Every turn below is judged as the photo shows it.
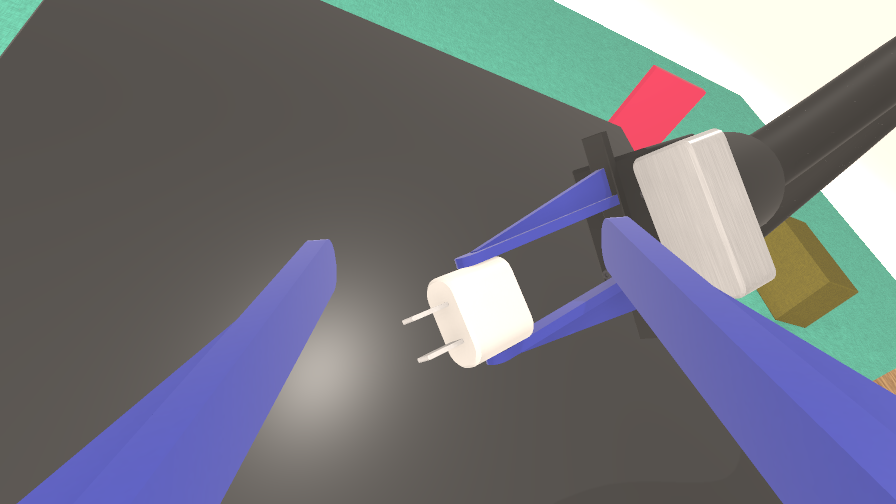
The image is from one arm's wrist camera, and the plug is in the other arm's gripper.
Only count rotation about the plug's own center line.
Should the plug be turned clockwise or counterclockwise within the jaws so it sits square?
Clockwise
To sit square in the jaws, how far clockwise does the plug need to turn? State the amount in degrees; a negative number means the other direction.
9
